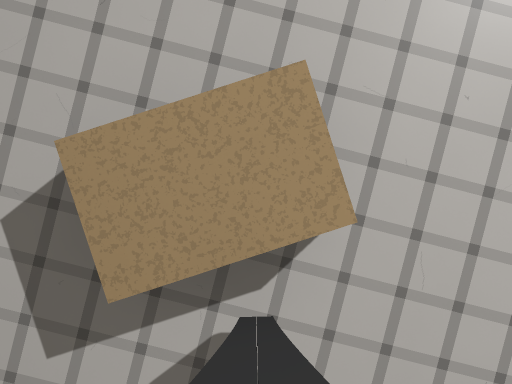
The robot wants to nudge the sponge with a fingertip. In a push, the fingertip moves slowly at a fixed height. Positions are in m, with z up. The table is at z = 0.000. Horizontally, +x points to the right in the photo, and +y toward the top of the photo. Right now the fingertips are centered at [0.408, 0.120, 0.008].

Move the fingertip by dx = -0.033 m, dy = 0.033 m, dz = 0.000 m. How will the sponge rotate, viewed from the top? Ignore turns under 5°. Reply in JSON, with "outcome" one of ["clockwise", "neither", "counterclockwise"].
{"outcome": "clockwise"}

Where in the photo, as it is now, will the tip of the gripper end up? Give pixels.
[176, 241]
